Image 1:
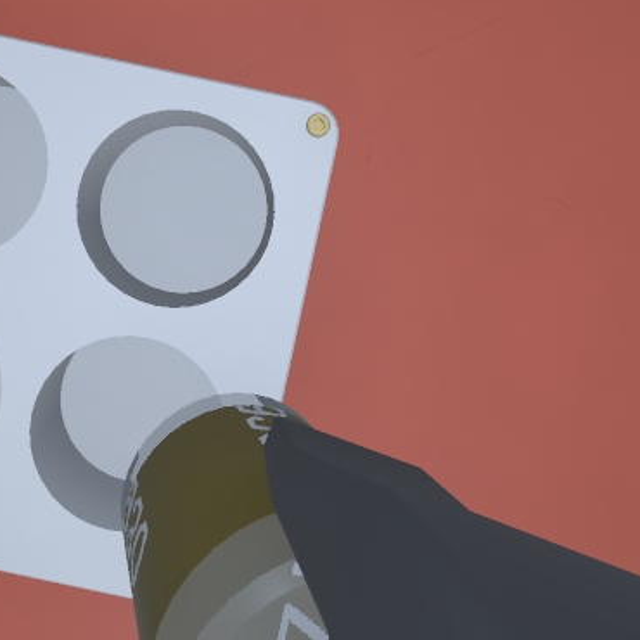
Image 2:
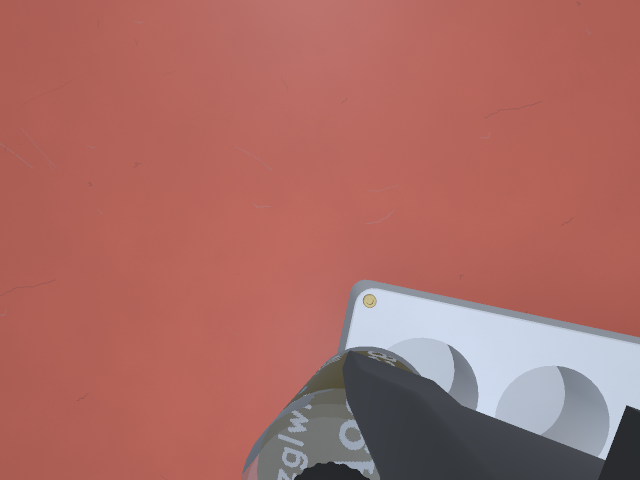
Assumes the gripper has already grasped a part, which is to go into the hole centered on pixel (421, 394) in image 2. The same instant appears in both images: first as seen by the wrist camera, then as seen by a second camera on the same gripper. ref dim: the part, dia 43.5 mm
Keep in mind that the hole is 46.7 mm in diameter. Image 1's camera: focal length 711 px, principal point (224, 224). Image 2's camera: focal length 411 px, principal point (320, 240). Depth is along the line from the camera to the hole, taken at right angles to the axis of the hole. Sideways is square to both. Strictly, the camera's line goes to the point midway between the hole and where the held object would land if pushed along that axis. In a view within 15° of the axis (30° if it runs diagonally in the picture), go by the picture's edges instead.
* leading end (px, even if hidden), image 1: (228, 495)
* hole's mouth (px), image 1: (128, 434)
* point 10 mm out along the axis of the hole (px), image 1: (121, 448)
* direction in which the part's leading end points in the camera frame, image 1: [-0.21, -0.07, 0.97]
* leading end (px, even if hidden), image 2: (369, 407)
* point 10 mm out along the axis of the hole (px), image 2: (427, 404)
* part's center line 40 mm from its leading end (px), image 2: (352, 463)
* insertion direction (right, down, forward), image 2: [0.01, -0.01, 1.00]
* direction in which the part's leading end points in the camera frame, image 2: [0.23, 0.05, 0.97]
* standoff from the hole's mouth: 24.5 mm
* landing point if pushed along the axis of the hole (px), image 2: (363, 382)
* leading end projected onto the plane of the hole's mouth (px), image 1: (228, 454)

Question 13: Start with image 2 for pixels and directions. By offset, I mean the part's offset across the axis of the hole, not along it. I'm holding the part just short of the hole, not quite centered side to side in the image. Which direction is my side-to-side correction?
Rightward.

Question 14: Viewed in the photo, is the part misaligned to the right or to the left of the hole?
Left

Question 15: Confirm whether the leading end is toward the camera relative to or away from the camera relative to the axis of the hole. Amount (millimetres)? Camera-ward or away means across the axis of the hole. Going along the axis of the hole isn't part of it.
toward, 13.9 mm

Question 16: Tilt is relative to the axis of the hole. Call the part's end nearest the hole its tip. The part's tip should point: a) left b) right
a

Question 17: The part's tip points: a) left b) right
b

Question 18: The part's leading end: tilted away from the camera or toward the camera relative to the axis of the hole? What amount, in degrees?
away, 8°
